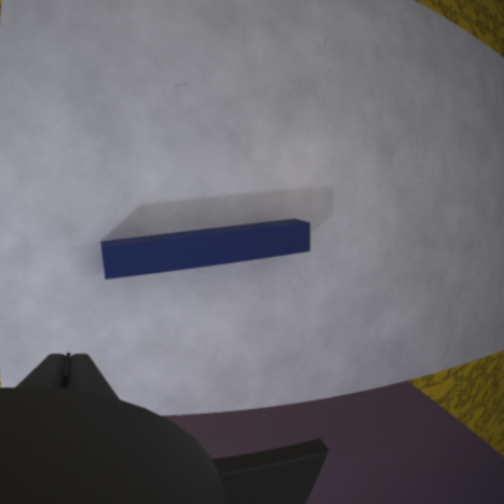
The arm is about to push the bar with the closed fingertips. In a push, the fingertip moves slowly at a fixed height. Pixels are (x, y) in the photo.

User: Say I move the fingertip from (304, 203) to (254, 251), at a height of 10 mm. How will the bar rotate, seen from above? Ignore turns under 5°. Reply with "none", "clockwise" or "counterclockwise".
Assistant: clockwise
